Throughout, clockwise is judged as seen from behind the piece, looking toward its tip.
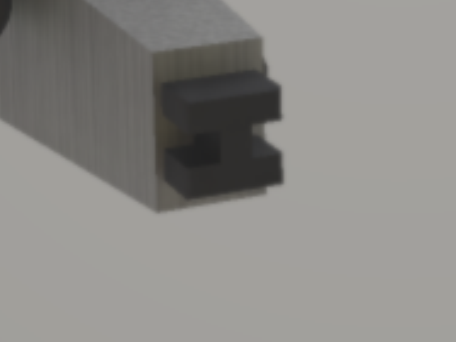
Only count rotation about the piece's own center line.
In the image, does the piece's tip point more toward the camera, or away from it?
Toward
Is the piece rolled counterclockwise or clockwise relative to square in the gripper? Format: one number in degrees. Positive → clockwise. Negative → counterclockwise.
+22
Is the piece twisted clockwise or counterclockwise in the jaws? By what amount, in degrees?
Clockwise, 22°
